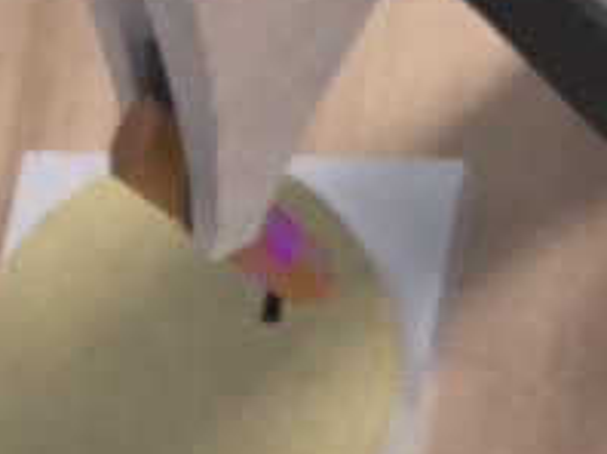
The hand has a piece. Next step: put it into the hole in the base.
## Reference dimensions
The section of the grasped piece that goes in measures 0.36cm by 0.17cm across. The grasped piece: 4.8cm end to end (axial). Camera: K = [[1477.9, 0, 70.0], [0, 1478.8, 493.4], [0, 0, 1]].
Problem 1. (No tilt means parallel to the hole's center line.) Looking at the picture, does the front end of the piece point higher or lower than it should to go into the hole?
higher
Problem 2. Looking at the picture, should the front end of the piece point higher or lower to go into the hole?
lower
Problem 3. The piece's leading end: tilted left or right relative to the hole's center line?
Right
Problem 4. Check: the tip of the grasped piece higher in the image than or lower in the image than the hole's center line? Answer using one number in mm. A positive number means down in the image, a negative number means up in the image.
2.2
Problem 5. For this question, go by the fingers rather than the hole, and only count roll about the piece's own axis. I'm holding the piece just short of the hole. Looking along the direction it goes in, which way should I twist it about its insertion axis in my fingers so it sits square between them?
Clockwise
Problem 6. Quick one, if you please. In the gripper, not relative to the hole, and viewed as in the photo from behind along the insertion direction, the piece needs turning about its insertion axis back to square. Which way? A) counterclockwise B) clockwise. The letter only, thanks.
B
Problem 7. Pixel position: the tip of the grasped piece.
(325, 288)
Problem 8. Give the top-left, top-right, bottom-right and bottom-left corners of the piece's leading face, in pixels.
(324, 270), (338, 275), (325, 305), (312, 301)
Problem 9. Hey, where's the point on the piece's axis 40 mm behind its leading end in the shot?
(171, 168)
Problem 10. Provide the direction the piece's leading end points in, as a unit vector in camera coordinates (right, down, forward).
[0.48, 0.14, 0.86]
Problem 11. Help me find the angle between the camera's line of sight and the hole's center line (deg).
28°
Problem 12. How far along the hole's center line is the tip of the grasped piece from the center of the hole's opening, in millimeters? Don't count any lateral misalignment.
7.8 mm
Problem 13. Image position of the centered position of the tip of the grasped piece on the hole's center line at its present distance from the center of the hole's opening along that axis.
(249, 283)
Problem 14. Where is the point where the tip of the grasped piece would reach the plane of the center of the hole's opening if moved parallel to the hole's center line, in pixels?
(345, 311)
